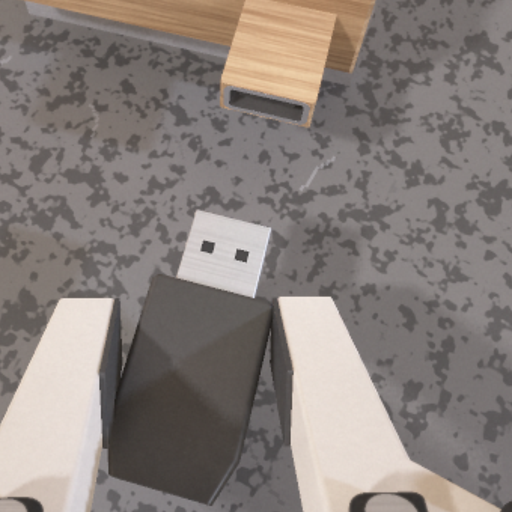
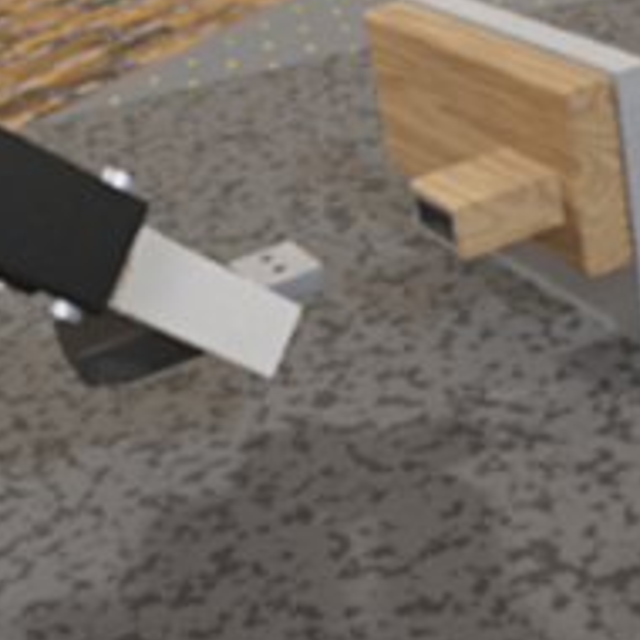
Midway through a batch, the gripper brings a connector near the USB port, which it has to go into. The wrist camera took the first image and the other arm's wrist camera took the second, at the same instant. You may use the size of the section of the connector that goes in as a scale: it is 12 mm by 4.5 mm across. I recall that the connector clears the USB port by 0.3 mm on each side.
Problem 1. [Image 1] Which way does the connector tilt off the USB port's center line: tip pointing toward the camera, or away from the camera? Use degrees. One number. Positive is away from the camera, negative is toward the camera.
-0.3
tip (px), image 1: (233, 222)
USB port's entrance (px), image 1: (265, 105)
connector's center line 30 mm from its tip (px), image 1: (180, 416)
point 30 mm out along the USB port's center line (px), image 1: (221, 268)
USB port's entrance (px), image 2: (435, 219)
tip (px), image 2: (309, 264)
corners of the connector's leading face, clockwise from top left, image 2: (291, 240), (322, 263), (327, 289), (296, 266)
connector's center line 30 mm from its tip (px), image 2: (129, 331)
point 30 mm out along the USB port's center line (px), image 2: (264, 281)
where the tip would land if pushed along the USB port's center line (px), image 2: (435, 219)
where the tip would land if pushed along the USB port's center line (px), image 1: (265, 105)
